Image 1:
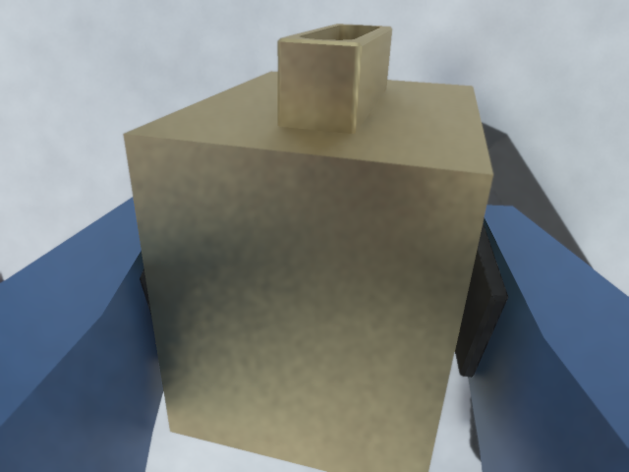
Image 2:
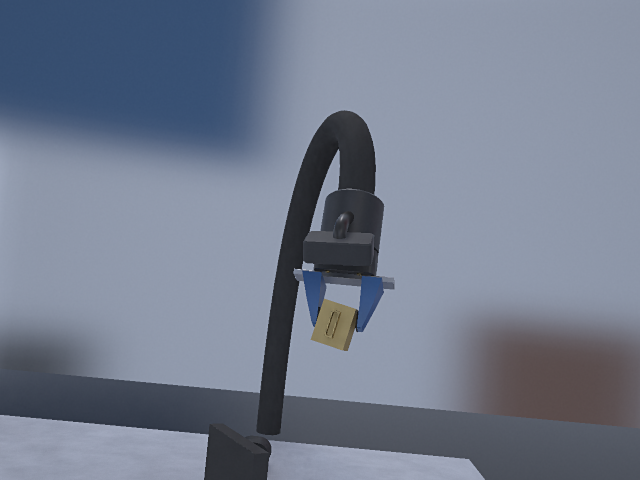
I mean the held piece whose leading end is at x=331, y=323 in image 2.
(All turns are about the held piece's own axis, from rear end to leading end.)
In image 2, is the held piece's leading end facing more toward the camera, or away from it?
Toward
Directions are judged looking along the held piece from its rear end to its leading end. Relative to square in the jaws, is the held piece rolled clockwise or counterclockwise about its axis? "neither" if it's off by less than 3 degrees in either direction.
Counterclockwise
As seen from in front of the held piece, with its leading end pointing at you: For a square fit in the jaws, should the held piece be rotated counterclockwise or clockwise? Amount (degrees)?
Counterclockwise, 12 degrees
